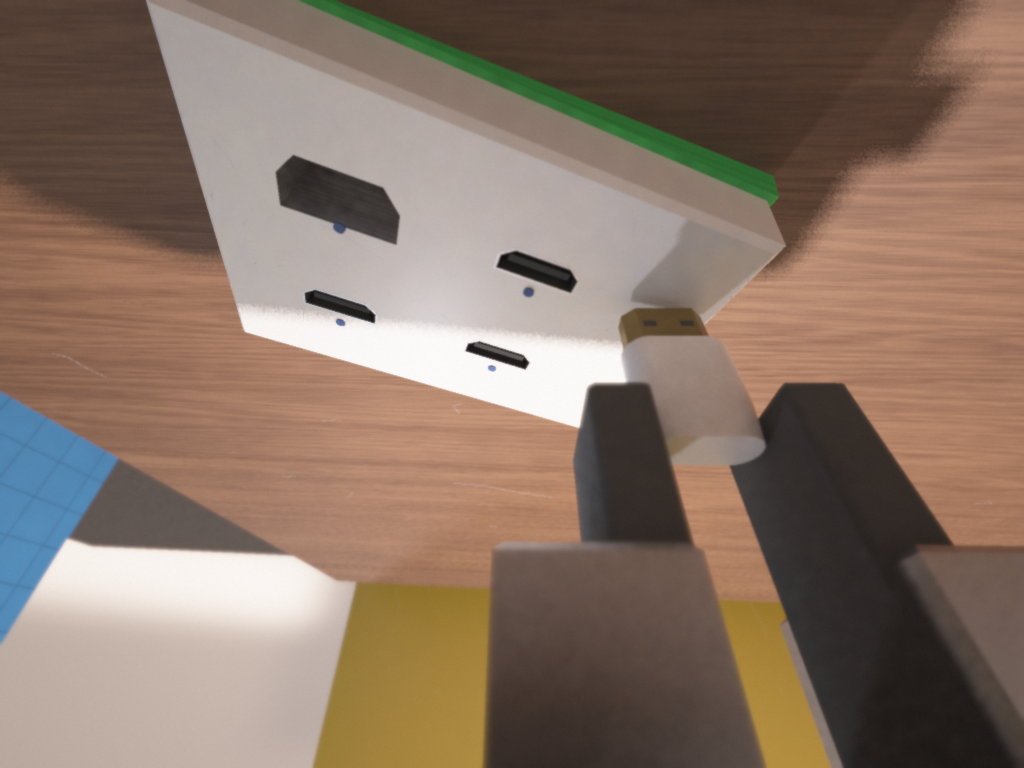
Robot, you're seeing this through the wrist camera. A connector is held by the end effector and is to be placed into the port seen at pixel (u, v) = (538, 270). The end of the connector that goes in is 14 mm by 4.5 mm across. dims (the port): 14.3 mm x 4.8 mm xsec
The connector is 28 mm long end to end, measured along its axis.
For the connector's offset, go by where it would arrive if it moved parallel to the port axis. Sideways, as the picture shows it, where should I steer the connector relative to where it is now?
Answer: Further left
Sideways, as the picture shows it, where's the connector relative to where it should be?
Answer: Too far right
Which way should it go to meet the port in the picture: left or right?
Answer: Left
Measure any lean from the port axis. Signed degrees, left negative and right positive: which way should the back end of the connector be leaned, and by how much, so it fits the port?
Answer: -7°
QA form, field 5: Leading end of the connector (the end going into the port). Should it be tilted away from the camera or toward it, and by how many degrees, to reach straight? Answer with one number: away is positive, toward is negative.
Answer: -4°
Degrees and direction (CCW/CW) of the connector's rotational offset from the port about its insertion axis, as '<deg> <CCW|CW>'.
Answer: 19 CCW
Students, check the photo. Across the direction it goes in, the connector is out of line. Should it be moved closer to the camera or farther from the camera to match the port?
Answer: Closer
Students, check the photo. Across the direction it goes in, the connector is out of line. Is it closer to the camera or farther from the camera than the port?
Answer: Farther
